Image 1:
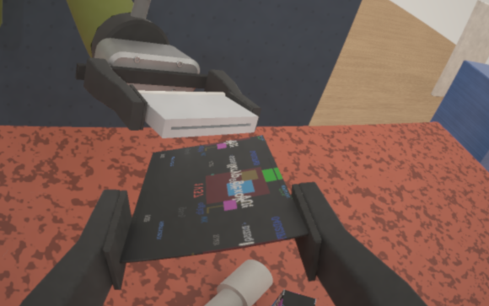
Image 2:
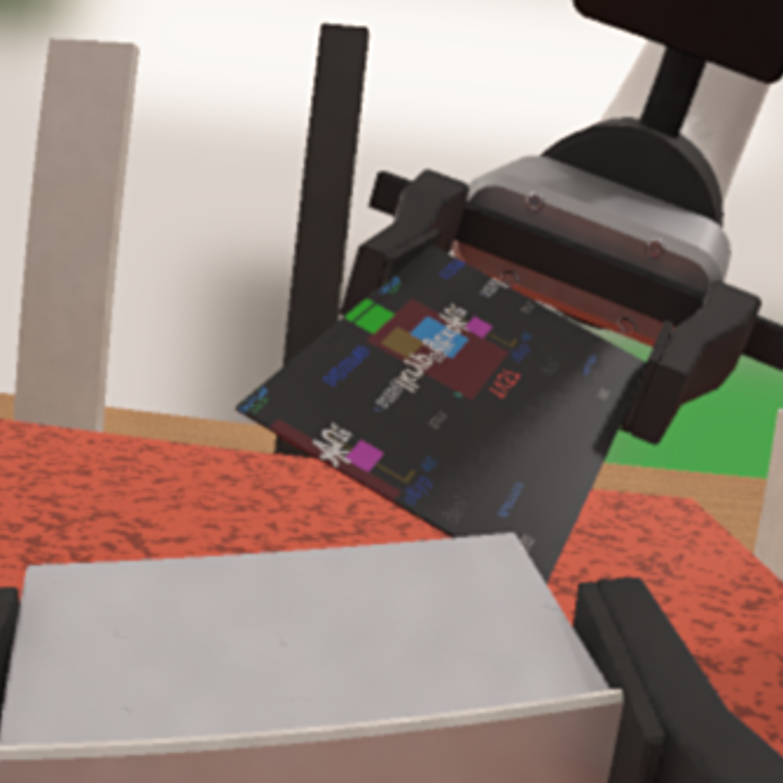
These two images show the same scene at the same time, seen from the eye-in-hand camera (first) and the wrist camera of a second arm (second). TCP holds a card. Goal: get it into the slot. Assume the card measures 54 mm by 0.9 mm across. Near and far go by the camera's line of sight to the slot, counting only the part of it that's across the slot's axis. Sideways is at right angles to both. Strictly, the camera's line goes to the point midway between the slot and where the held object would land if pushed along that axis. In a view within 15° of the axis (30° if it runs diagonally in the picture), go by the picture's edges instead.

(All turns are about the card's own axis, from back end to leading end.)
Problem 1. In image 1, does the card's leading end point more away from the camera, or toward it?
away
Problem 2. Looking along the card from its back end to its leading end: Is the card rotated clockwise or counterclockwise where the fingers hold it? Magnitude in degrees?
counterclockwise, 7.6°
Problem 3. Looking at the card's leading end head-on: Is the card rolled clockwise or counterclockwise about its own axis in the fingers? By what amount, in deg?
clockwise, 7.6°
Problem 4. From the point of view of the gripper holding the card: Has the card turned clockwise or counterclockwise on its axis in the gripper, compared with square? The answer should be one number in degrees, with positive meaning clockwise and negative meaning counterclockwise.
-7.6
